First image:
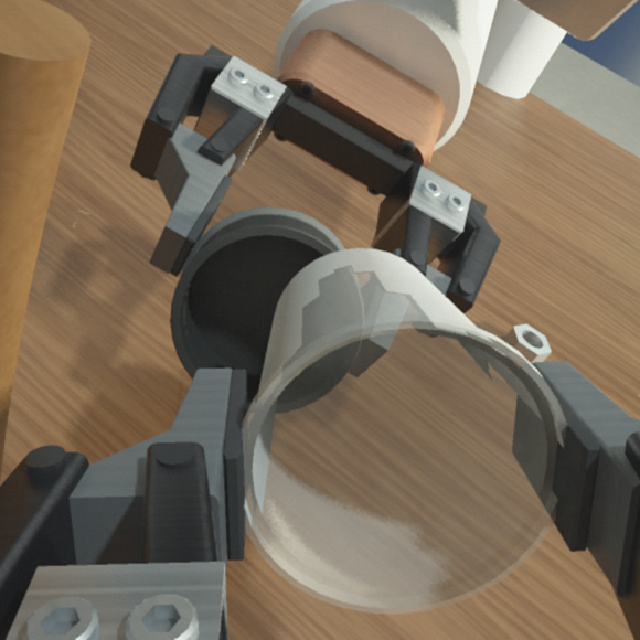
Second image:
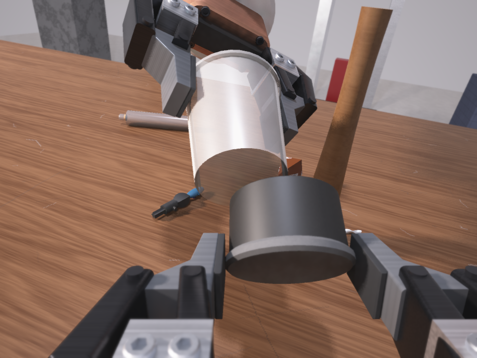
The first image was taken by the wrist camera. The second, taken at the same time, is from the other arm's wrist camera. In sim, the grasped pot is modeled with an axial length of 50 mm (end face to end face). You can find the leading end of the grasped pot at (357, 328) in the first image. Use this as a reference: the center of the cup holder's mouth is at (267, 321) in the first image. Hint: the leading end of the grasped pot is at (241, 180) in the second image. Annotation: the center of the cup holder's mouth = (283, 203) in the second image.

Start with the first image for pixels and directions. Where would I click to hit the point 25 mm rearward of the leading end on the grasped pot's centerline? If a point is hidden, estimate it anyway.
(375, 387)
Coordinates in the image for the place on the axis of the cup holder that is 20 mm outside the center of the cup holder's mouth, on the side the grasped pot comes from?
(265, 349)
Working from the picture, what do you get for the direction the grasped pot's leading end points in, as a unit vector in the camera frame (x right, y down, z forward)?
[-0.03, -0.28, 0.96]
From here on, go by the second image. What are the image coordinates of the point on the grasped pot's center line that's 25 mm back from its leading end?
(236, 133)
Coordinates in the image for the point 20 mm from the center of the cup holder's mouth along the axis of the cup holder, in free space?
(279, 160)
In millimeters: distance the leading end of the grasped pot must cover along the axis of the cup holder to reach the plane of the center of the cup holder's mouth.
5 mm
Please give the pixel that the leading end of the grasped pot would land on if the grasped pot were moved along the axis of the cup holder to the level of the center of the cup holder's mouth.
(241, 192)
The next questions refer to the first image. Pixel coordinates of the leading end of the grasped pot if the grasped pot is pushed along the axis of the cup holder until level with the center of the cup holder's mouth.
(354, 322)
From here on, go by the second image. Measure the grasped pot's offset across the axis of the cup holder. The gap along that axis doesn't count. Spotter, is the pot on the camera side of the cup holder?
Yes
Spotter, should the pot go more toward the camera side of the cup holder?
No
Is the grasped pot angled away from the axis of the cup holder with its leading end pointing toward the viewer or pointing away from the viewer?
toward
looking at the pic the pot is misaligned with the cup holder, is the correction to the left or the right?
to the right
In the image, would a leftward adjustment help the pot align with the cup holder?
No
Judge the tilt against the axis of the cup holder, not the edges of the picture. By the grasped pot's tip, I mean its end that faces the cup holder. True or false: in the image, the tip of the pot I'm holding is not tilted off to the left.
True
